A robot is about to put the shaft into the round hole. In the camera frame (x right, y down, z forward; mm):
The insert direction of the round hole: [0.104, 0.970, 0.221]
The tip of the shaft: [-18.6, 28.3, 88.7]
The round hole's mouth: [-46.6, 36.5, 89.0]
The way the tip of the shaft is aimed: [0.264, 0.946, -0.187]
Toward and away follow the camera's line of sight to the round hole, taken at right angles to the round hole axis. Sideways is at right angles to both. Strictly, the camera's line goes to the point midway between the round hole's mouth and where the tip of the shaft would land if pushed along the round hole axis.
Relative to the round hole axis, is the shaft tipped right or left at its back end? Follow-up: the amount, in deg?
1° right
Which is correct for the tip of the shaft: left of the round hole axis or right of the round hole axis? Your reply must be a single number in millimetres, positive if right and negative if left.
26.6
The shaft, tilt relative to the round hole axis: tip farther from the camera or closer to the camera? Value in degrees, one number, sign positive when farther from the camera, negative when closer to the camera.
-25
